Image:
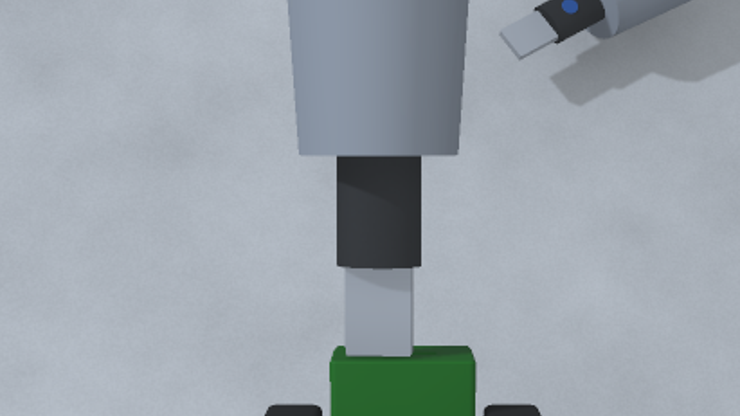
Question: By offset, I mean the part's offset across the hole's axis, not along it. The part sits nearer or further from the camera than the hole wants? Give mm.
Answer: Nearer, 3 mm.
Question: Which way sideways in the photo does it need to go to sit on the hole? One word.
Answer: right
